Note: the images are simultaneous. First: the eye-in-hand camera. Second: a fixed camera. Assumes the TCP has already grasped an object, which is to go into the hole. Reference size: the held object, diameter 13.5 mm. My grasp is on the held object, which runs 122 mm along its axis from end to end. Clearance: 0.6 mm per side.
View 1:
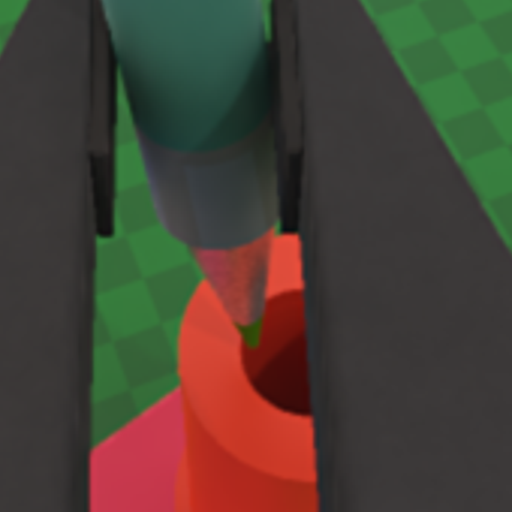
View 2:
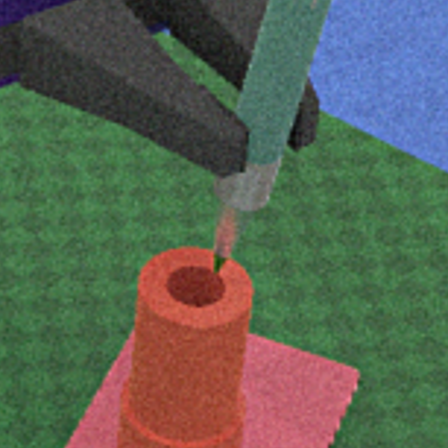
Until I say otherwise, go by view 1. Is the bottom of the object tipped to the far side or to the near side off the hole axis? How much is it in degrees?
near side, 5.0°
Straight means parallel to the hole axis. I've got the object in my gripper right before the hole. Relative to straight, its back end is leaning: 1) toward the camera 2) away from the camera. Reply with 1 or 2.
2
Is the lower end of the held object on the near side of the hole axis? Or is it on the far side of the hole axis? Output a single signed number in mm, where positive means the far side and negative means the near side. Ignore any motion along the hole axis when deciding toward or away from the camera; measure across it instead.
-1
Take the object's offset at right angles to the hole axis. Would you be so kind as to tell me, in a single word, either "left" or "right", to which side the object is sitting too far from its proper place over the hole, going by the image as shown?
left
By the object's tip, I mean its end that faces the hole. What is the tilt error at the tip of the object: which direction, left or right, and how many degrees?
Right, 6.4°
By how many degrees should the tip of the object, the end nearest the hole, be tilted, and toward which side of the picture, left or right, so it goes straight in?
6.4° to the left
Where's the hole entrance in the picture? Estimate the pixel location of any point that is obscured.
[307, 350]
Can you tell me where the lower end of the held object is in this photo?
[252, 342]
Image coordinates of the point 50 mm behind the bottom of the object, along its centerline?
[188, 32]
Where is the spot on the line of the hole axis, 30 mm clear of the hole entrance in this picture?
[313, 205]
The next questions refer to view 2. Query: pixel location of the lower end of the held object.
[216, 271]
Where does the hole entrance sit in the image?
[195, 286]
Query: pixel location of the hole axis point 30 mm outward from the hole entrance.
[205, 193]
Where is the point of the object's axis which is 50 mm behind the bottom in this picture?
[263, 119]
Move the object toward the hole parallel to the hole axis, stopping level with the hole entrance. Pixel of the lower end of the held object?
[215, 278]
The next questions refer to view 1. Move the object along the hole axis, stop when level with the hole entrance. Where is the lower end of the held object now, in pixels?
[252, 352]
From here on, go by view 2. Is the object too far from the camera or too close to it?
Too far from the camera, by 4 mm.
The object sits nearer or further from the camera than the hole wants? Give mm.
Further, 4 mm.
